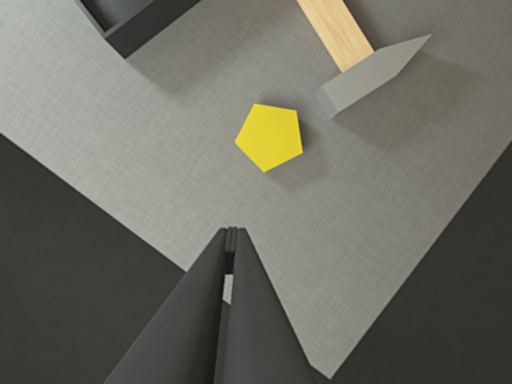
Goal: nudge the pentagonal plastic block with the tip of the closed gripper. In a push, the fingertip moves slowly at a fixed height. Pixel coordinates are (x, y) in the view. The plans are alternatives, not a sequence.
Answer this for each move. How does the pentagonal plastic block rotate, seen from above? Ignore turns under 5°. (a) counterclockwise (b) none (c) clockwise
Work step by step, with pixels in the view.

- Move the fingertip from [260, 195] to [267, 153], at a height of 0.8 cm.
Center of mass: [270, 137]
The line of the push goes through the center of mass.
That leaves almost no lever to turn it.
Answer: b

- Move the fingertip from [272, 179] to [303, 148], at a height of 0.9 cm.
Center of mass: [270, 137]
Looking along the push, its line passes 3.2 cm right of the center of mass.
Pushing on the right turns it counterclockwise.
Answer: a
